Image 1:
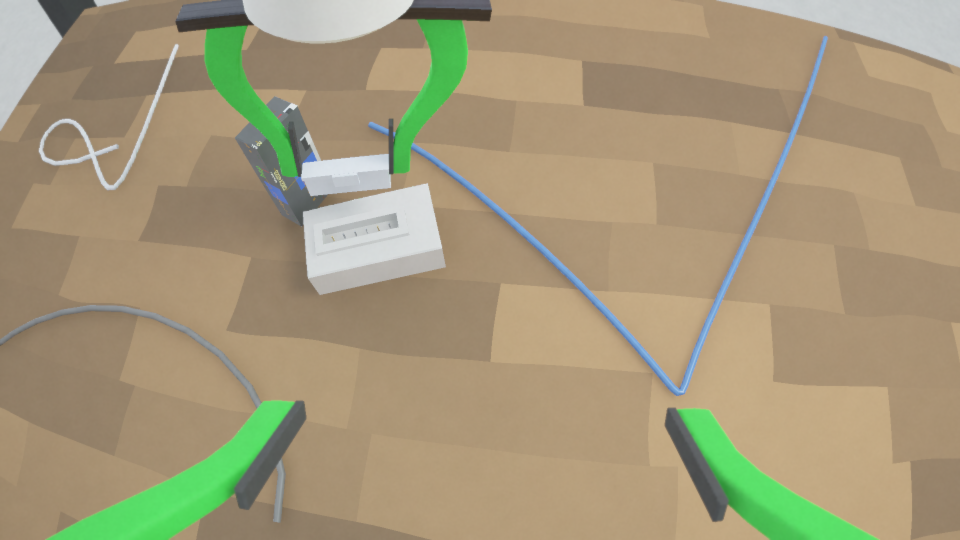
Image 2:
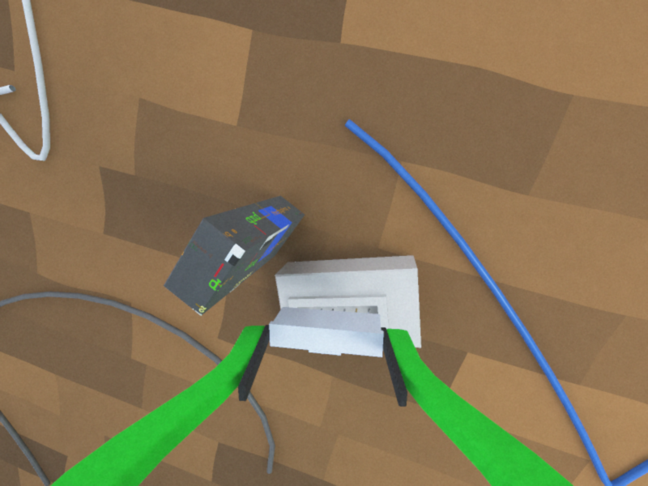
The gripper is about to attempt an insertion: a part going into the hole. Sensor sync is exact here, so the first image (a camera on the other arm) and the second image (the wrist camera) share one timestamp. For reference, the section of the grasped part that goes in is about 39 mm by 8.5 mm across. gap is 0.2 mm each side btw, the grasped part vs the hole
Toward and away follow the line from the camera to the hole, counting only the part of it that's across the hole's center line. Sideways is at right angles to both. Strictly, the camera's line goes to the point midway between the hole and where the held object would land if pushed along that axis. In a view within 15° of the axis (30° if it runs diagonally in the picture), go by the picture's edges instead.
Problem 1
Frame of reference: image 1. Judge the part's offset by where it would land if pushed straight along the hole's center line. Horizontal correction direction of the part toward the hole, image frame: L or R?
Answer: L
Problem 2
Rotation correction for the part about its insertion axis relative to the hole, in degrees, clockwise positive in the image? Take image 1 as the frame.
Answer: -7
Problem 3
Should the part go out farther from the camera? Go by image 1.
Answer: No
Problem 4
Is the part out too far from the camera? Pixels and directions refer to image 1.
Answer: Yes
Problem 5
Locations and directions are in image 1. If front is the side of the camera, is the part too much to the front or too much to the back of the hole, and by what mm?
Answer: Too much to the back, 9.4 mm.
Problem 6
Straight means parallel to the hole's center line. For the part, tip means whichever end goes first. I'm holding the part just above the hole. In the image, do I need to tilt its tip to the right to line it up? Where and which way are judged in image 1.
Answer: Yes
